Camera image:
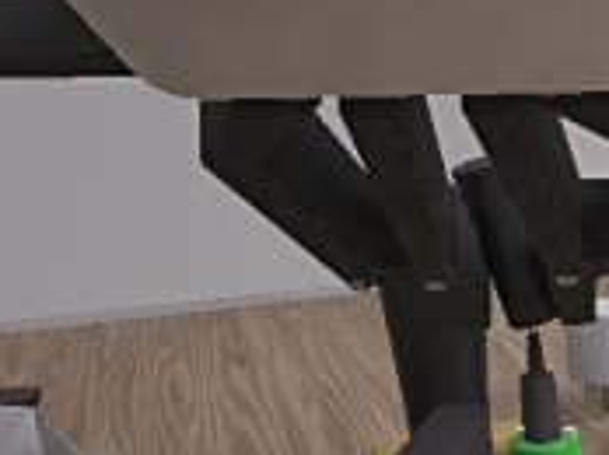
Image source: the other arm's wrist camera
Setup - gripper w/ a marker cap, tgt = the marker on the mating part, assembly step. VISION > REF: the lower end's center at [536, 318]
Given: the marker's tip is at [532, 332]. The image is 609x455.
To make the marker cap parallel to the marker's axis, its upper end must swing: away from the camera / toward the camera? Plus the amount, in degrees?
Away, 5°

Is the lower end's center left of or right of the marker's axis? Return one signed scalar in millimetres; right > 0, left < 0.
1

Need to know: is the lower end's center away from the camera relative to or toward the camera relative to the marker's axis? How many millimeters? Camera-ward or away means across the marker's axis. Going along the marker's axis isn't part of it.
Can't tell exactly from this view: somewhere between 11 mm toward and 4 mm away. I'd look again from closer, or from another side.

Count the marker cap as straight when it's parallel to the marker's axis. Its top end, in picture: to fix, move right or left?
right

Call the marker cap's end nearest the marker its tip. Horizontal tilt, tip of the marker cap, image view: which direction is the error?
Right
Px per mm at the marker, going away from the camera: 1.0
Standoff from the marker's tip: 3 mm
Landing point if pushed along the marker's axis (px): [537, 331]
